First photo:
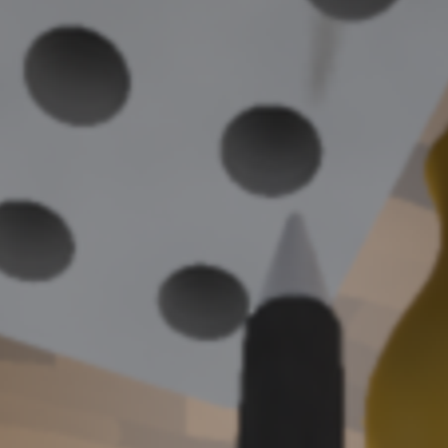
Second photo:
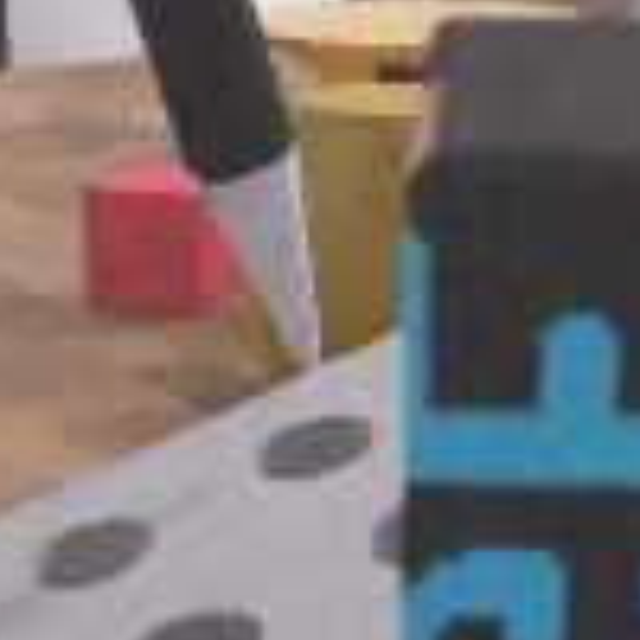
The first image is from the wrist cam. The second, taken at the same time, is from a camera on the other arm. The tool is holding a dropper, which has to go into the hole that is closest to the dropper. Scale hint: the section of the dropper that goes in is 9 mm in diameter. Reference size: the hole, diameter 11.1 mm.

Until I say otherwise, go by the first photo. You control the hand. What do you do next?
Move the dropper 3 mm left and 5 mm to the near side. Then guide it straight in.
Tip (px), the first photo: (295, 219)
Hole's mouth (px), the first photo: (270, 152)
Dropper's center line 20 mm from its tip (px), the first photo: (293, 330)
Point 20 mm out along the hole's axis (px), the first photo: (263, 261)
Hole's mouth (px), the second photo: (312, 447)
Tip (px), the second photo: (312, 368)
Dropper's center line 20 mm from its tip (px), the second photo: (244, 161)
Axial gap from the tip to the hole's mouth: 5 mm
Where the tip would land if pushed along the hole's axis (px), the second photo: (326, 414)
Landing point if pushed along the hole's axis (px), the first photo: (296, 195)
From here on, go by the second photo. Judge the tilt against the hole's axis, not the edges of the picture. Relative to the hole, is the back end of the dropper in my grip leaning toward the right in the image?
No
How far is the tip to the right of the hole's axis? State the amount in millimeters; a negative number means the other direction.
+2
